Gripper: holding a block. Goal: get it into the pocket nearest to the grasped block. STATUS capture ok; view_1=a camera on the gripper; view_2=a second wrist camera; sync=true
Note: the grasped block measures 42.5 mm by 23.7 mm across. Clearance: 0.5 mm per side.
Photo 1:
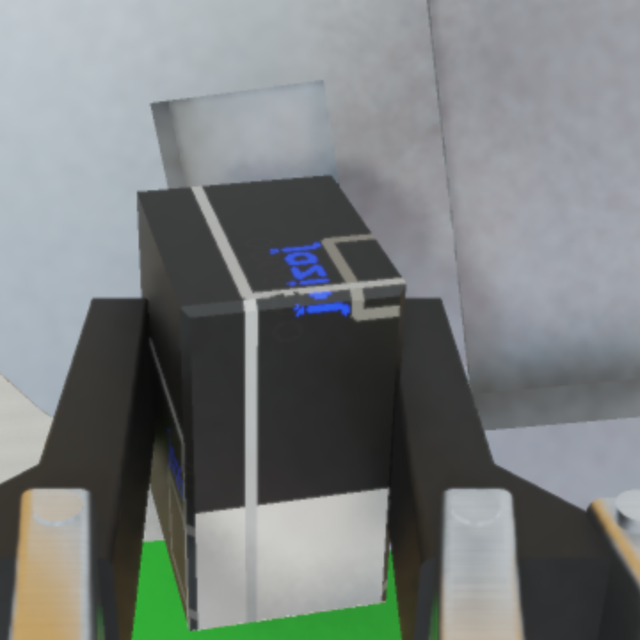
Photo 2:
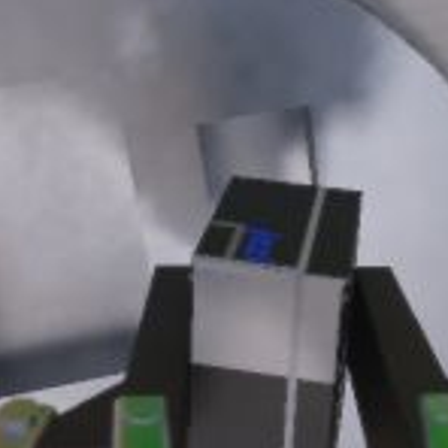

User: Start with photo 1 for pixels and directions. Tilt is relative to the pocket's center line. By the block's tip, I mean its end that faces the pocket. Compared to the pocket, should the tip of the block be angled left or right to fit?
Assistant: Right.

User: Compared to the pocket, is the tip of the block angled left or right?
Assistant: Left.

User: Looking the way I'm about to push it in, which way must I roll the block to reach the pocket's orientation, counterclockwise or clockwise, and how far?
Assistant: Counterclockwise, 10°.

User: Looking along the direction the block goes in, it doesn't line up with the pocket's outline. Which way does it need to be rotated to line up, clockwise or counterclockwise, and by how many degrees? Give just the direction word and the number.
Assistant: counterclockwise 10

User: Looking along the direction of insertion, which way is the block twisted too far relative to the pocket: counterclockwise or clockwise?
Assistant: clockwise
